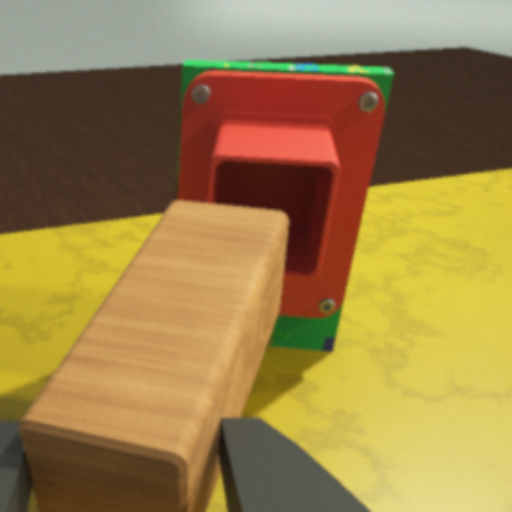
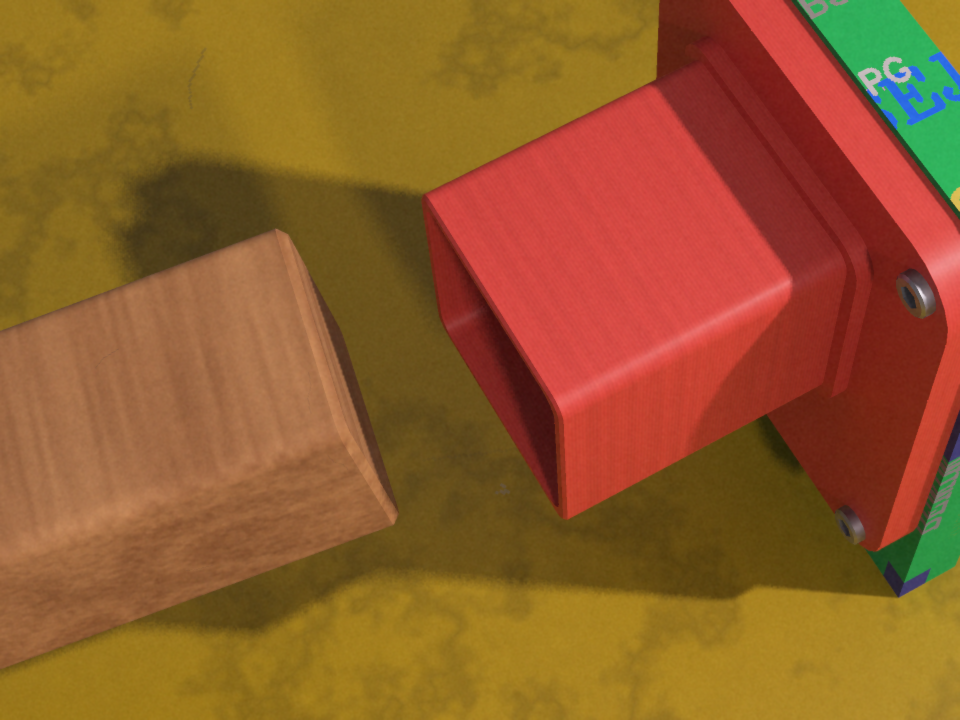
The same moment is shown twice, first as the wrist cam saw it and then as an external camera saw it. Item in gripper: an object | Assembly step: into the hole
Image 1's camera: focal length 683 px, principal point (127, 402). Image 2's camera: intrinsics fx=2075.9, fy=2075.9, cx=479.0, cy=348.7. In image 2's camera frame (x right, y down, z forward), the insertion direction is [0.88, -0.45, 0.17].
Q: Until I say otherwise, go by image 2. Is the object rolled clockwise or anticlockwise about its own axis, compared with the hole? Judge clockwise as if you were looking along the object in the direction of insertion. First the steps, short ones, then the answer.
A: Across its tip, its midline runs from (315, 283) to (375, 474)
Matched to the hole, that would run from (313, 281) to (376, 476)
So it's rolled about 3° anticlockwise
Answer: Anticlockwise

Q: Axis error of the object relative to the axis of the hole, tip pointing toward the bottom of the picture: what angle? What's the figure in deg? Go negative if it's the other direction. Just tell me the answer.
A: +7

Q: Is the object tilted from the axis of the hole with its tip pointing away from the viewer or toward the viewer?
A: Toward

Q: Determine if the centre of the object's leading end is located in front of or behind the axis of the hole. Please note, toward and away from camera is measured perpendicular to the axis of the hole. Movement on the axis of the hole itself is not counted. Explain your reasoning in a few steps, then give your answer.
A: Image 2: tip at (344, 376), hole at (493, 363)
Image 1: tip at (226, 257), hole at (267, 220)
Let g be the gap along the axis, d the offset away from image 2's camera, and s the offset downward in image 2
s ≈ -6.7 mm
In image 2 it looks 16.9 mm out along the axis: 0.98 g + 0.18 d = 16.9
In image 1 it looks 8.9 mm out along the axis: 0.35 g + 0.79 d + 0.5 s = 8.9
Solving: g = 15.7 mm, d = 8.6 mm
Answer: Behind
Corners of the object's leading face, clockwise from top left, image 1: (174, 201), (285, 213), (276, 310), (176, 295)
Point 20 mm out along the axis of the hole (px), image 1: (267, 249)
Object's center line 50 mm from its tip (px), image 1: (166, 377)
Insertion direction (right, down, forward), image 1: [0.17, -0.58, 0.80]
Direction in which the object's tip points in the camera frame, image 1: [0.35, -0.64, 0.68]
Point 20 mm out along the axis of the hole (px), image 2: (344, 439)
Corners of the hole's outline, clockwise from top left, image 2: (424, 203), (554, 409), (559, 514), (442, 323)
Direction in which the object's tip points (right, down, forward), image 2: [0.94, -0.35, -0.03]
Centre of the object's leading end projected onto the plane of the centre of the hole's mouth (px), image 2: (457, 319)
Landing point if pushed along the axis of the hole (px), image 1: (229, 234)

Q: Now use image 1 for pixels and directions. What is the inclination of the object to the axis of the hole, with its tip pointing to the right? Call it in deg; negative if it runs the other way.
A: +11

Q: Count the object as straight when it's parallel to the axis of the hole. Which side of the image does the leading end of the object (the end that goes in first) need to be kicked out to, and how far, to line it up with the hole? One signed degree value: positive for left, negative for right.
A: 11°

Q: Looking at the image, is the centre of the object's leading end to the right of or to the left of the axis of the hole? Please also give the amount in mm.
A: Left, 9.9 mm

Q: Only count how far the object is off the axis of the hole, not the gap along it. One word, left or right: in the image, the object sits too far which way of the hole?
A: left
